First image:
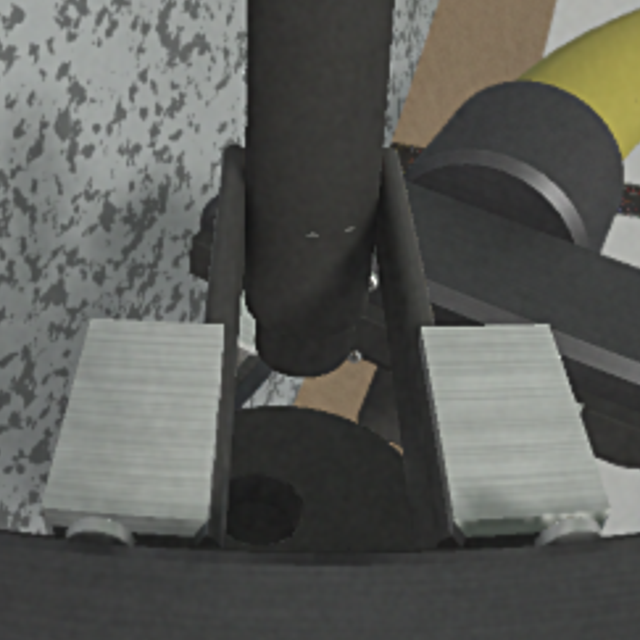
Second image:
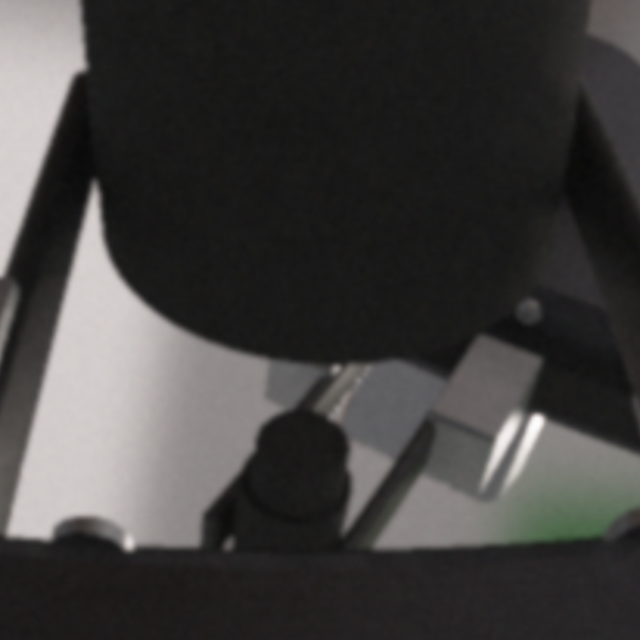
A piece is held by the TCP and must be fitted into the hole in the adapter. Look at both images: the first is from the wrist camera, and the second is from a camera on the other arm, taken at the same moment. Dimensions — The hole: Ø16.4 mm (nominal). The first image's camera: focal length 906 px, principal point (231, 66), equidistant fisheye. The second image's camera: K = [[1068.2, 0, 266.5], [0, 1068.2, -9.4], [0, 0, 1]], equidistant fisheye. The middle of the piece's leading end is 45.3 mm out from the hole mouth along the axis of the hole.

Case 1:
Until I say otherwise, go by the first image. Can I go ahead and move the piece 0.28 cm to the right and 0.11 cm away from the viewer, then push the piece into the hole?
Not yet. That move goes the wrong way. Swing the piece's tail end 5° to the right and 2° toward the viewer, pivoting on its tip. Move the piece 0.28 cm to the left and 0.11 cm away from the viewer. Then push it straight in.
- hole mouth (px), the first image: (258, 508)
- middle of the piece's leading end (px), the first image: (303, 346)
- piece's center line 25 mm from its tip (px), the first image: (311, 208)
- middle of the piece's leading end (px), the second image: (303, 441)
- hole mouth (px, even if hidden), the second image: (286, 201)
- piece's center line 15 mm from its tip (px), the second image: (293, 501)
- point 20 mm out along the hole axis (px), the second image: (285, 319)
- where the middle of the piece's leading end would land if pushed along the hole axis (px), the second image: (310, 202)
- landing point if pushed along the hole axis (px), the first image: (272, 515)
